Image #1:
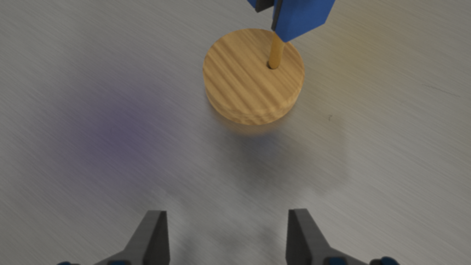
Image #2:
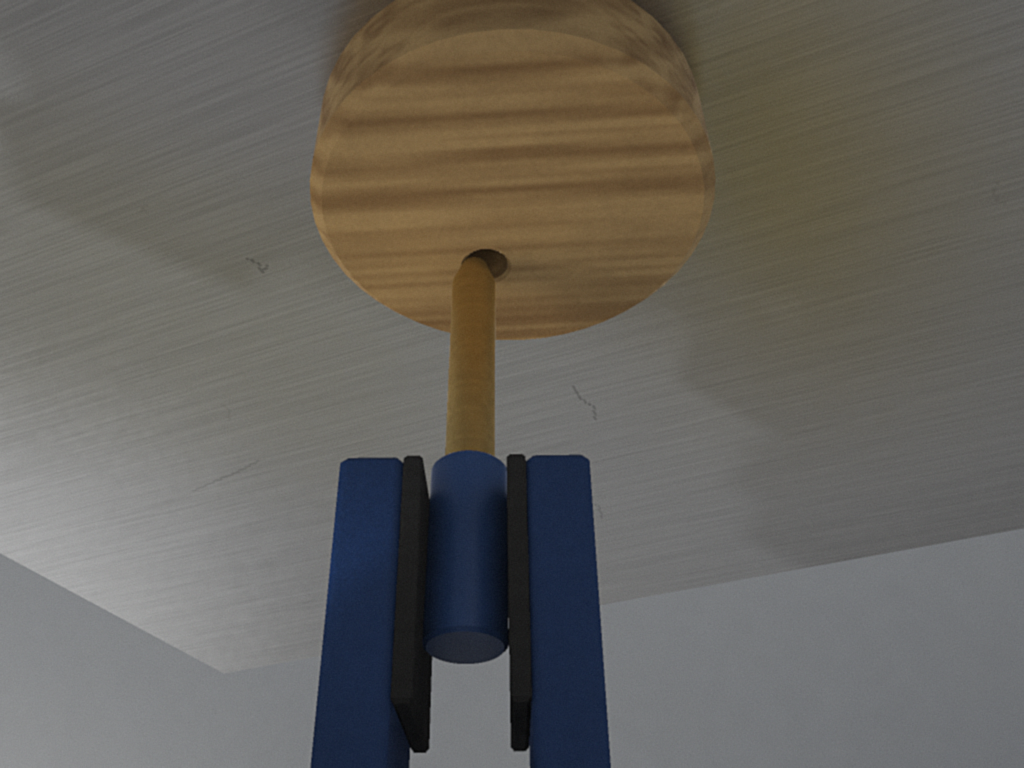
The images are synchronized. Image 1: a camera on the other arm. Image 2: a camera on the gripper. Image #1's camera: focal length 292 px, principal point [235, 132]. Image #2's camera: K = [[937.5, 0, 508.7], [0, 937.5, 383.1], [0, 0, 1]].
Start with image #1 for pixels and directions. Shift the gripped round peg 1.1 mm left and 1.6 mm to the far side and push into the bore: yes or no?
Yes. It's already straight, so go ahead.
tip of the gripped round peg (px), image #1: [273, 66]
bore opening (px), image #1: [272, 63]
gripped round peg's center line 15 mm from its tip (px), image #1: [276, 50]
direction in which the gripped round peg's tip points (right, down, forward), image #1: [0.01, 0.36, 0.93]
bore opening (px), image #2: [486, 266]
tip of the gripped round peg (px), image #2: [474, 266]
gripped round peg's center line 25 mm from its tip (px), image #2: [471, 386]
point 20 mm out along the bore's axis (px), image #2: [486, 363]
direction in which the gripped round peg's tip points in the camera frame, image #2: [-0.01, -0.77, 0.63]
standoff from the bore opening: 0.2 mm
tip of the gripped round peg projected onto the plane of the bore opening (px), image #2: [474, 265]
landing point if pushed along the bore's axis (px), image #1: [273, 66]
